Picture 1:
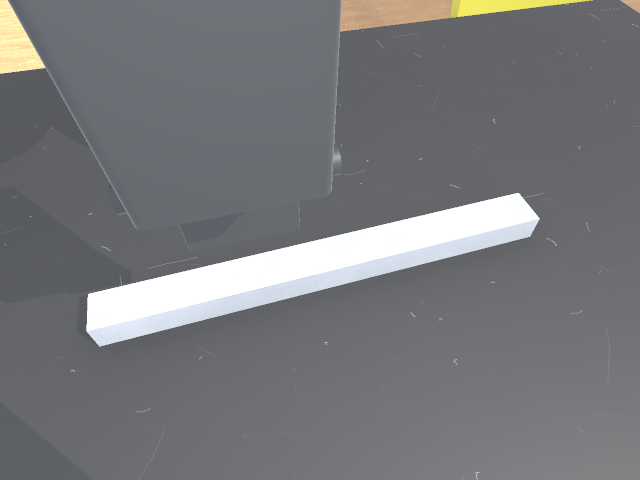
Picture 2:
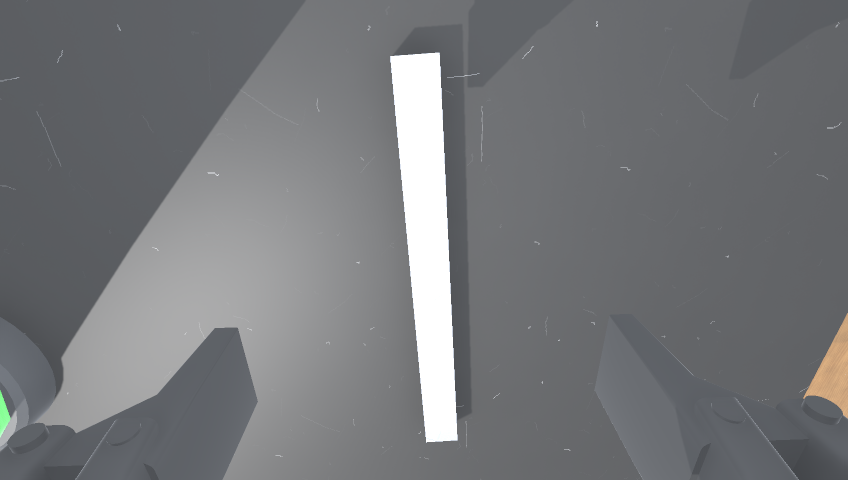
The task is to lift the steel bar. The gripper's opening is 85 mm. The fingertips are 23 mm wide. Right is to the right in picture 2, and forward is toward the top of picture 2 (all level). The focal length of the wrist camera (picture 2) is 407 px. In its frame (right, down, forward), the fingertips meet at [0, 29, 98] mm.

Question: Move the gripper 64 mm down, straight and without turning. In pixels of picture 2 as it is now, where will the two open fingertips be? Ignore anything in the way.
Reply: [310, 248] and [532, 241]

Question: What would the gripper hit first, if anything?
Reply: Nothing

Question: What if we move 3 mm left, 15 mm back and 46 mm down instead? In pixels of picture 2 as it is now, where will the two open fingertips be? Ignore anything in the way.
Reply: [294, 308] and [531, 300]

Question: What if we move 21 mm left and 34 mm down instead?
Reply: [219, 292] and [489, 283]
